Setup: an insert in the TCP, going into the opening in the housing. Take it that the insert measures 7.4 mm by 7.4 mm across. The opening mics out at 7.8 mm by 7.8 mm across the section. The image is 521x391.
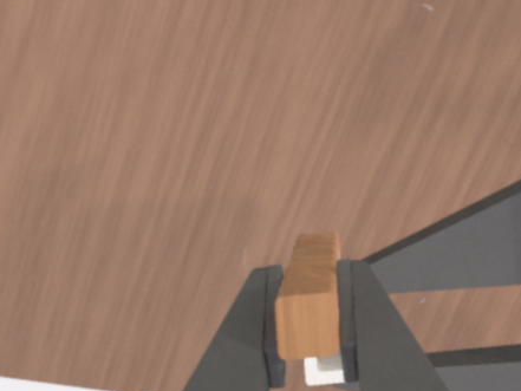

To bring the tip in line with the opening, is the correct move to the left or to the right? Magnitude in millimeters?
2.4 mm right
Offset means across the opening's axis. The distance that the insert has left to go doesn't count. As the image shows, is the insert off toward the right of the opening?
No
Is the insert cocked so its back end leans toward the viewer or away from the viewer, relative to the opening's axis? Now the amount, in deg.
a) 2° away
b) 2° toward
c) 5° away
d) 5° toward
b
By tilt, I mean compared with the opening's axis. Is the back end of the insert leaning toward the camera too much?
Yes
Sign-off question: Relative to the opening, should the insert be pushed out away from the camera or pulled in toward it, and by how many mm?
Out away from the camera, 29.8 mm
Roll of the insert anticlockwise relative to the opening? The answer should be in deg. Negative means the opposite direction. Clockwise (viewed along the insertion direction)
0
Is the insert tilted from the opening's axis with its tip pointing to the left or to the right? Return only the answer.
right
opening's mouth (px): (333, 352)
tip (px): (318, 255)
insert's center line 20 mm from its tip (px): (314, 283)
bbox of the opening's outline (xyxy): [314, 331, 353, 372]
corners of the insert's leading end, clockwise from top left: (295, 234), (338, 231), (341, 275), (298, 279)
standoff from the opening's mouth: 38.7 mm
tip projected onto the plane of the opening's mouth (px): (318, 212)
